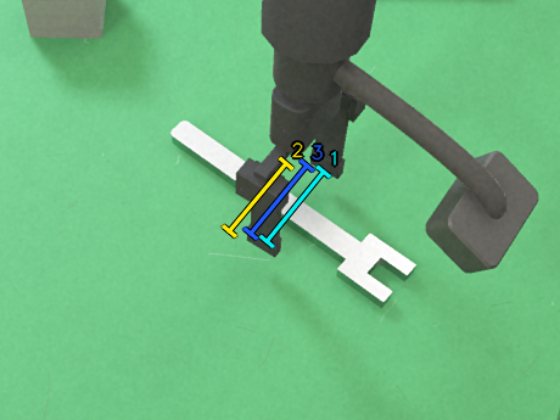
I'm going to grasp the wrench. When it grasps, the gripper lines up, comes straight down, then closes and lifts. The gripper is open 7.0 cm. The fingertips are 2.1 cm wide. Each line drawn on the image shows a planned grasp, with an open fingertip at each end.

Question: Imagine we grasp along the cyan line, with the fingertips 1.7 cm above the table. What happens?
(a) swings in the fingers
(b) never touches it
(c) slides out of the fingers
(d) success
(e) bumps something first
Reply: b
